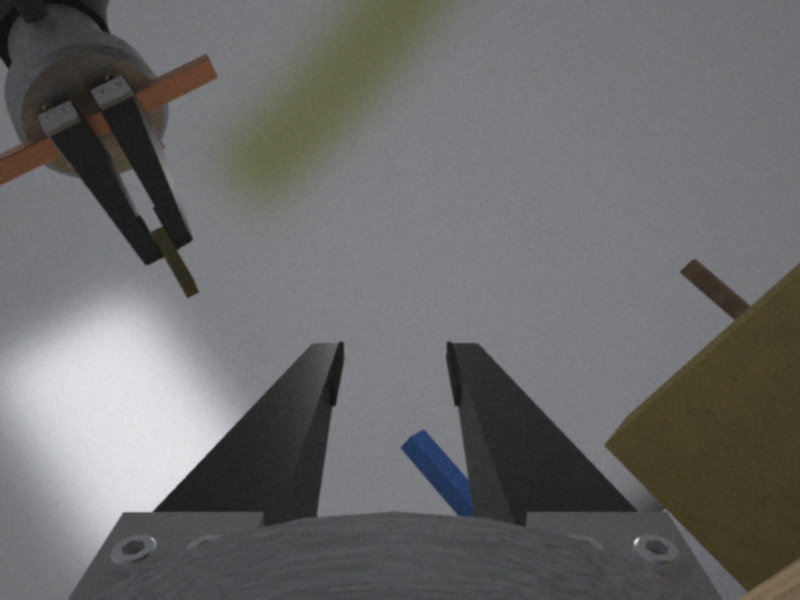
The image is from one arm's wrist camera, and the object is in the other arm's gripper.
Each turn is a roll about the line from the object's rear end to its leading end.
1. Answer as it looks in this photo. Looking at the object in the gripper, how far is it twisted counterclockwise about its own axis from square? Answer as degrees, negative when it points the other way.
-7
